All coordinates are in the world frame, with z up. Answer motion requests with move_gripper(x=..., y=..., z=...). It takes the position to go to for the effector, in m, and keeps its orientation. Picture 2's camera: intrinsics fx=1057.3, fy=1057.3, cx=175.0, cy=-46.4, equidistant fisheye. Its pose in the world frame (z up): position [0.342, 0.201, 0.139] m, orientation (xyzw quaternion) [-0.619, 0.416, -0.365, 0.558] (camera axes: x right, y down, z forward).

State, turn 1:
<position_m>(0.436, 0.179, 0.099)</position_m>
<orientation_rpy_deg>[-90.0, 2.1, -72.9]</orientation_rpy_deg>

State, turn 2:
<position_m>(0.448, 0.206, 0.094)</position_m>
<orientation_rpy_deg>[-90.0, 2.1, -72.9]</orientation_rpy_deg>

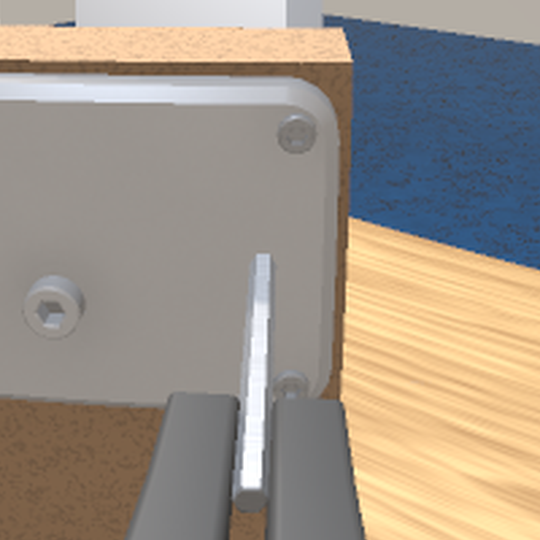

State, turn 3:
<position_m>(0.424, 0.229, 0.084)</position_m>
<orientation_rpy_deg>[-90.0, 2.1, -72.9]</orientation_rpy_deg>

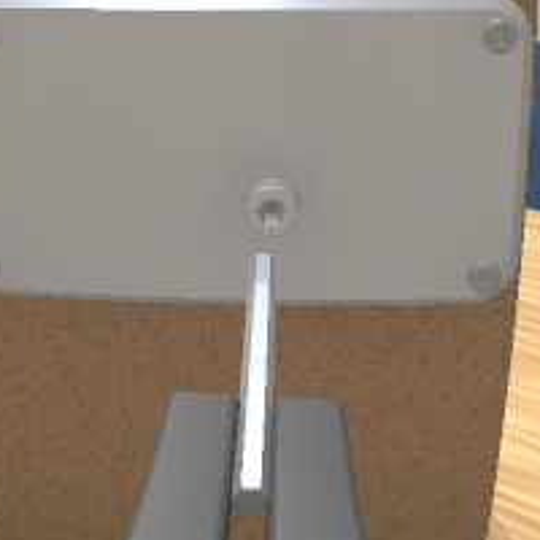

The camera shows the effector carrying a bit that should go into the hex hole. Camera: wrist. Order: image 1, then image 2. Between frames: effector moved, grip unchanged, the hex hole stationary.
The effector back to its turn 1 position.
move_gripper(x=0.436, y=0.179, z=0.099)

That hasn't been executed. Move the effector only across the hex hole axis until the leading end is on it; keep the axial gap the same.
move_gripper(x=0.424, y=0.228, z=0.084)
